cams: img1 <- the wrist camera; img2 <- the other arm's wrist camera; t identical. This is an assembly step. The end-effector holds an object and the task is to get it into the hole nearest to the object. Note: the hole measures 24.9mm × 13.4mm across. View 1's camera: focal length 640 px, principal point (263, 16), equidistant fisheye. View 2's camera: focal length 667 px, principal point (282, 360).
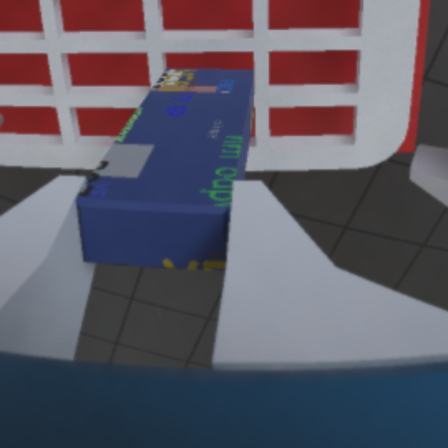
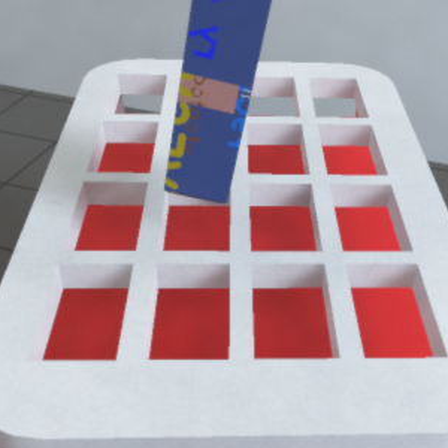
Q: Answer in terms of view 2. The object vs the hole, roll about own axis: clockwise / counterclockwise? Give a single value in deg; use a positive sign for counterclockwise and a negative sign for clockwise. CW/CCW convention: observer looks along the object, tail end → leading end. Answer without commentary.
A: -1
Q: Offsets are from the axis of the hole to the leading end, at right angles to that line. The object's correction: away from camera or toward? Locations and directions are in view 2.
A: Away from the camera.
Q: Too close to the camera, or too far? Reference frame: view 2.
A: Too close.
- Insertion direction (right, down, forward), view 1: [0.00, -0.37, 0.93]
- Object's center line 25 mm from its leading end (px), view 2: (223, 30)
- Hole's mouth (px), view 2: (196, 214)
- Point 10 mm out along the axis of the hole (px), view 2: (193, 168)
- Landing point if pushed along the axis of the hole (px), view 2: (200, 218)
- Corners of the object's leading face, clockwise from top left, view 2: (177, 141), (223, 151), (221, 203), (168, 192)
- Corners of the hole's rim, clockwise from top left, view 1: (161, 52), (254, 51), (255, 95), (165, 95)
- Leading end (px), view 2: (198, 170)
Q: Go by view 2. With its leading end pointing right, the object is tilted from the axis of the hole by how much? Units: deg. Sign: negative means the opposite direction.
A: -12
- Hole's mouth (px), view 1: (208, 74)
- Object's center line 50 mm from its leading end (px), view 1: (180, 165)
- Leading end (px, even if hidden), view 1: (210, 89)
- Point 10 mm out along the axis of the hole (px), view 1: (205, 91)
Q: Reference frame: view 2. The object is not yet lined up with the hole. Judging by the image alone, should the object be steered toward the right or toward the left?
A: Toward the left
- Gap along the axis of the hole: 10.2 mm
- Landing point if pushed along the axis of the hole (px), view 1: (213, 71)
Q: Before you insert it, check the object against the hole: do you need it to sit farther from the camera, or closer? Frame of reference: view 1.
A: Farther
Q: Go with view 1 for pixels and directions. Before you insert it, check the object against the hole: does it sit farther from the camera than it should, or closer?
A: Closer
